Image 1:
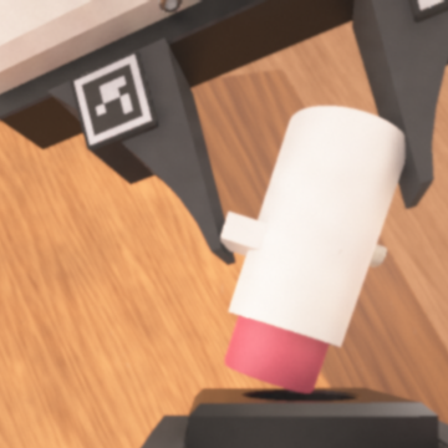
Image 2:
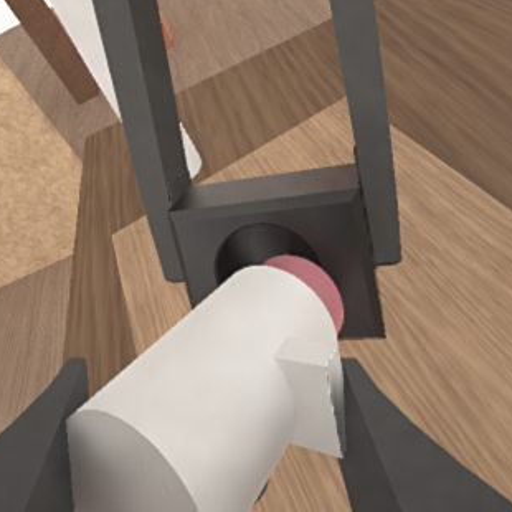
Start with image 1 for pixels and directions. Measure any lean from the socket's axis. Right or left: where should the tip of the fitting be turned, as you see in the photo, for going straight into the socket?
right
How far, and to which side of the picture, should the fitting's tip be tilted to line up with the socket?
18° to the right
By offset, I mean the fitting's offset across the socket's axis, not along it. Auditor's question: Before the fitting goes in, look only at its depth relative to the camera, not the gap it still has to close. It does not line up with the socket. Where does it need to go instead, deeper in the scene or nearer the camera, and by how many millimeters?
Nearer the camera, 3.5 mm
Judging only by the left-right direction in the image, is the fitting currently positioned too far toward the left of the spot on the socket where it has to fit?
Yes
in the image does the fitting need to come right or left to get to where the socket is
right
